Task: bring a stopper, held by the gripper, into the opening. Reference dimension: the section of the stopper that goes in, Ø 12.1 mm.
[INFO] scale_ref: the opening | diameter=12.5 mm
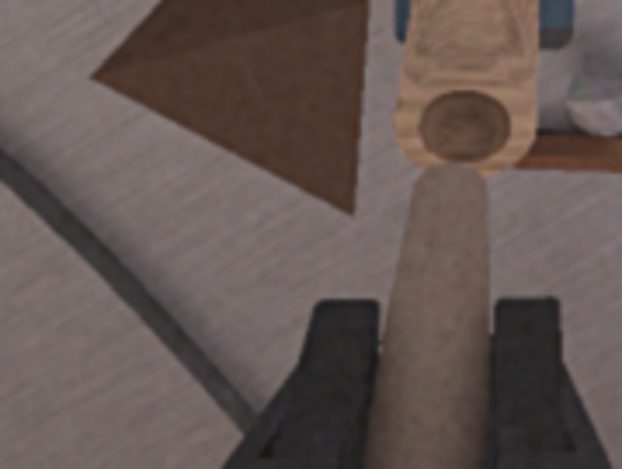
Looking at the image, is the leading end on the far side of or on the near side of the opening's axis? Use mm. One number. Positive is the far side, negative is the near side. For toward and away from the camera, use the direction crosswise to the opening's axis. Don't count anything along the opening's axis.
-0.2
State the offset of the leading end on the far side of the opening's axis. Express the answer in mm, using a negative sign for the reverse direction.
-0.2
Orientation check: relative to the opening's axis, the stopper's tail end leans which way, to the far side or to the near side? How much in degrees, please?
far side, 1°
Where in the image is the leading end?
x=450, y=191
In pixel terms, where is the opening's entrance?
x=464, y=127
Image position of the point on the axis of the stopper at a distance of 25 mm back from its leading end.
x=430, y=412
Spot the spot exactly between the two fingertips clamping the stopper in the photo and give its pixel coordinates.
x=436, y=346
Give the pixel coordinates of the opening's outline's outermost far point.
x=461, y=163
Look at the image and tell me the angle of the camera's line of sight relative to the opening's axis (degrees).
47°
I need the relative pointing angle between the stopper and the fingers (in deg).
22°
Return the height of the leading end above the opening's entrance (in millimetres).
9.6 mm
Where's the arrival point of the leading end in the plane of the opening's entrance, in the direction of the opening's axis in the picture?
x=456, y=125
